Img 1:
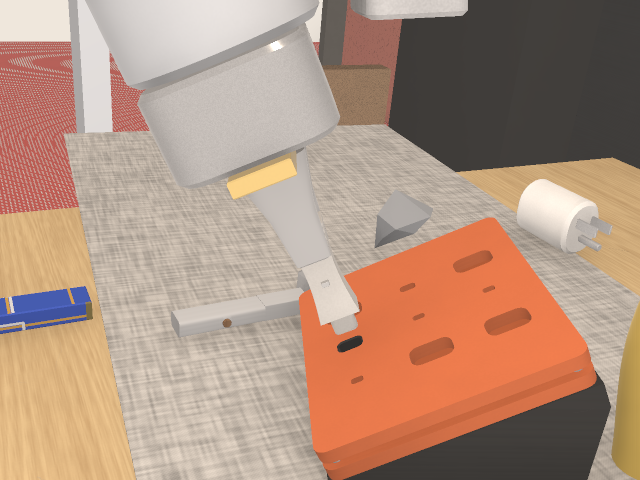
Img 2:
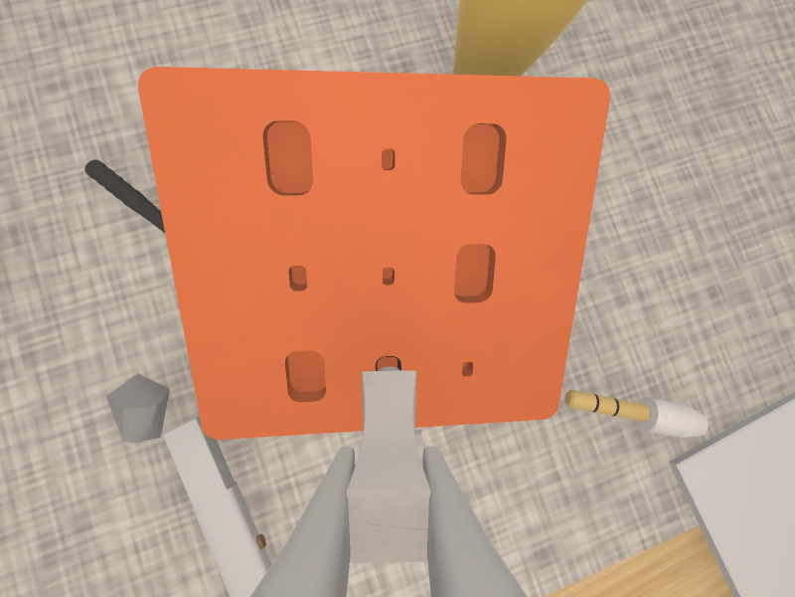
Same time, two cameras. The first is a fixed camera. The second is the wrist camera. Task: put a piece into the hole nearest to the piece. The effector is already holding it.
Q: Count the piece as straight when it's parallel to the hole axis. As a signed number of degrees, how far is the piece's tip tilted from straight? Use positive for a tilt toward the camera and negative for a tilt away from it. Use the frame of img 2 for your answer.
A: -2°
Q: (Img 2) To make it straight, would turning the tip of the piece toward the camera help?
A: Yes
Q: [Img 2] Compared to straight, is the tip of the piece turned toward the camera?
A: No
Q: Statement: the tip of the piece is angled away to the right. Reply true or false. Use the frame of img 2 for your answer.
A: true
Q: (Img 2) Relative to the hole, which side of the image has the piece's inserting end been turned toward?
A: Right
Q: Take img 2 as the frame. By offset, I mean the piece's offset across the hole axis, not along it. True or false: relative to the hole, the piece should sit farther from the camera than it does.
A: True
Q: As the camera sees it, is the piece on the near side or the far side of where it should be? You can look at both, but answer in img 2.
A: the near side
